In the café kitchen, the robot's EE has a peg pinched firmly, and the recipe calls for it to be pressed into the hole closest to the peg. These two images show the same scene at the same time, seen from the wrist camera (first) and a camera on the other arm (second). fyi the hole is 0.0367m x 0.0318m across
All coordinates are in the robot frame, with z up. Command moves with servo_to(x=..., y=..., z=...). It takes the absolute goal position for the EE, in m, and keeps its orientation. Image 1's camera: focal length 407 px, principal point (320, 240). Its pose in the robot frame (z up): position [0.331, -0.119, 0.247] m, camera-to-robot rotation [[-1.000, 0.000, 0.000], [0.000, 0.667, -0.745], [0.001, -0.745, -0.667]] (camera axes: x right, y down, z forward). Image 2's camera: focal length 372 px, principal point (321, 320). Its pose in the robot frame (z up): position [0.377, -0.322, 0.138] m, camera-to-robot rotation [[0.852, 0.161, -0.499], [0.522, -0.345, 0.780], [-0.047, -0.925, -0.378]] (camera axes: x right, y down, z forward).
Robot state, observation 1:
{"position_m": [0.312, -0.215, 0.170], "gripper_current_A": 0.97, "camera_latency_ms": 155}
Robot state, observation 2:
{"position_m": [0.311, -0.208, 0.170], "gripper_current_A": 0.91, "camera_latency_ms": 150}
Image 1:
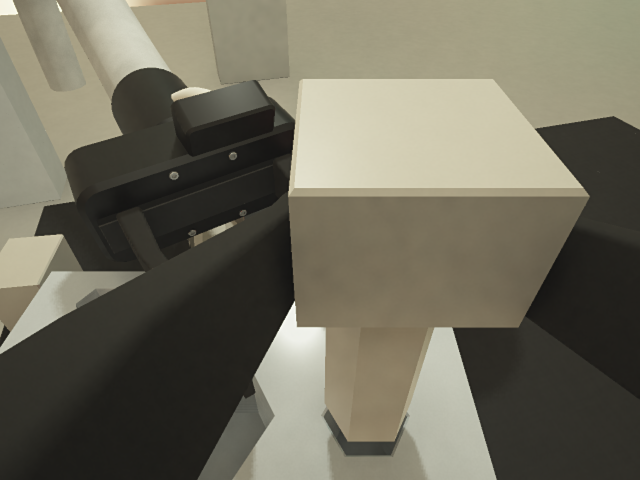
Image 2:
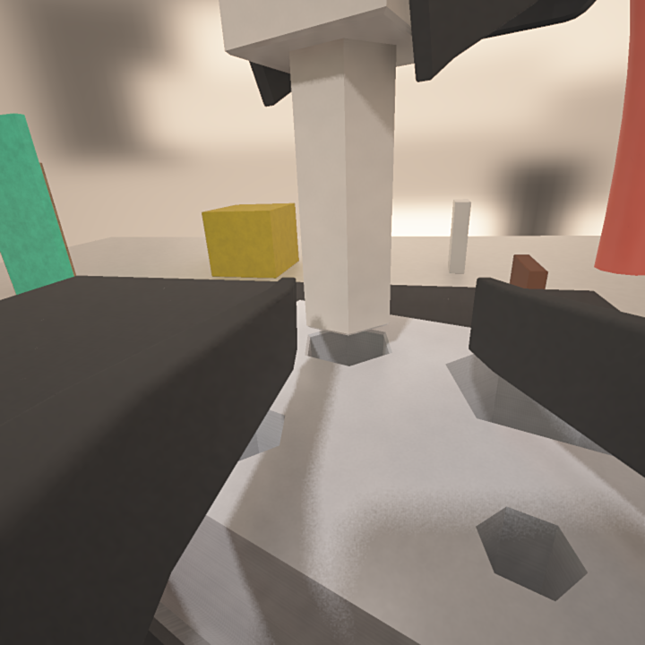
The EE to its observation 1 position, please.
servo_to(x=0.312, y=-0.215, z=0.170)
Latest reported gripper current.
0.91 A
